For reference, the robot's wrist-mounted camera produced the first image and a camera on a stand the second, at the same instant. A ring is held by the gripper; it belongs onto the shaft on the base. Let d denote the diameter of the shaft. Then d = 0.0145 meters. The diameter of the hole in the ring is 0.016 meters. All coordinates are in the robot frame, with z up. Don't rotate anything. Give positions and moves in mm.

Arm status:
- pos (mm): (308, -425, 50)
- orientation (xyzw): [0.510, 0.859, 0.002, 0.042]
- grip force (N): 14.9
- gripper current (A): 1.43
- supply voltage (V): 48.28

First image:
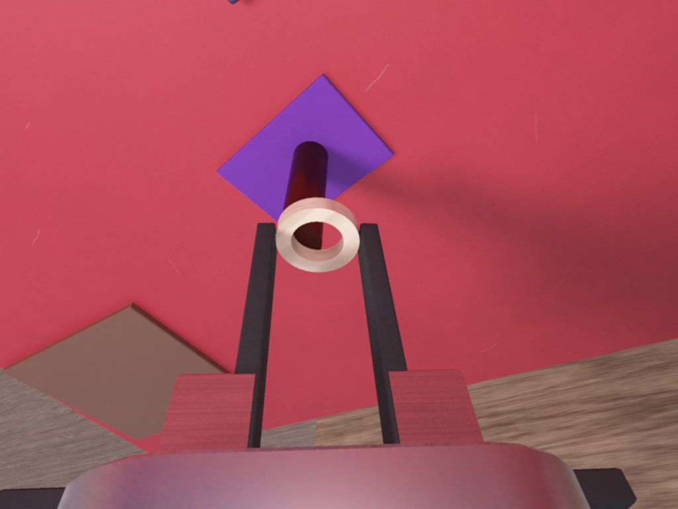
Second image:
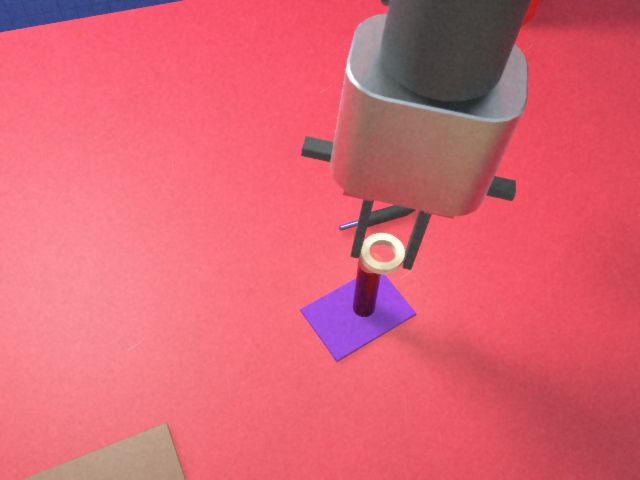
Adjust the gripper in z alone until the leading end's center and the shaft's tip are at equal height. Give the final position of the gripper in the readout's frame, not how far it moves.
(308, -425, 50)
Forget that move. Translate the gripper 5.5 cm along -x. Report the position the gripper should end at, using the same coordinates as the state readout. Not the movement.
(253, -425, 50)
